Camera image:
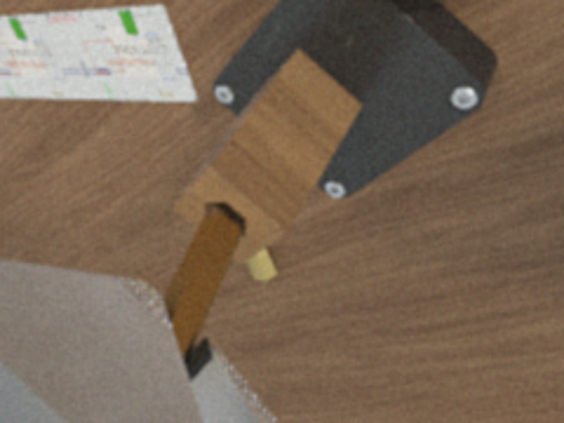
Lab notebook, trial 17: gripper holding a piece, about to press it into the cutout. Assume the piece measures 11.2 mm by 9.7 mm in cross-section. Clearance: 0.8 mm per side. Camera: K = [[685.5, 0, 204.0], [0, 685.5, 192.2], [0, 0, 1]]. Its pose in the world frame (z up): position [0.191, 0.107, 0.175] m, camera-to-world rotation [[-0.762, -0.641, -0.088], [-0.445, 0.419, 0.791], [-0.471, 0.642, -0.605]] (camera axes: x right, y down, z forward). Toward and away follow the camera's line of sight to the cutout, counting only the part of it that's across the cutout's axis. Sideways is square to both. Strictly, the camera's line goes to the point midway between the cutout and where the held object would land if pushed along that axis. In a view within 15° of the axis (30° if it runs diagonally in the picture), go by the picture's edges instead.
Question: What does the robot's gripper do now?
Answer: Tilt the piece's back end 6.2° left and 8.4° to the far side, pivoting on its tip. Move the piece 0.7 mm left and 0.7 mm to the near side. Then slide it straight in.
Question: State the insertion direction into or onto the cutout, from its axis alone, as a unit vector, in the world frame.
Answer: [0.00, 0.00, -1.00]
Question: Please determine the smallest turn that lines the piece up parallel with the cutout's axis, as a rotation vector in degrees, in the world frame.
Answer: [-9, 5, 0]
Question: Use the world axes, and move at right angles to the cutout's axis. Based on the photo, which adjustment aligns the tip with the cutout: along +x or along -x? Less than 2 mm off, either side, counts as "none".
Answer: none
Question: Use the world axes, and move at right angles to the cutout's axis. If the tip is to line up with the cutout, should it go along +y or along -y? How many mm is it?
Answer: -y, 0.6 mm
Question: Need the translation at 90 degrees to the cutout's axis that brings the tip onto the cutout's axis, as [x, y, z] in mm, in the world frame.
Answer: [0.8, -0.6, 0.0]
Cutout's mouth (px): [225, 219]
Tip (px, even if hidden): [222, 229]
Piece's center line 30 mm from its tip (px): [180, 317]
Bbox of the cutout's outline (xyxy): [205, 202, 245, 236]
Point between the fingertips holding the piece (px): [170, 335]
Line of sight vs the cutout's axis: 53.6°
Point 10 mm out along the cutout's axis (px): [206, 247]
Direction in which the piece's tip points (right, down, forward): [0.33, -0.62, 0.72]
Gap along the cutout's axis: 2.4 mm
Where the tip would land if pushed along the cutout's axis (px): [226, 222]
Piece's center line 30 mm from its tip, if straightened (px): [161, 318]
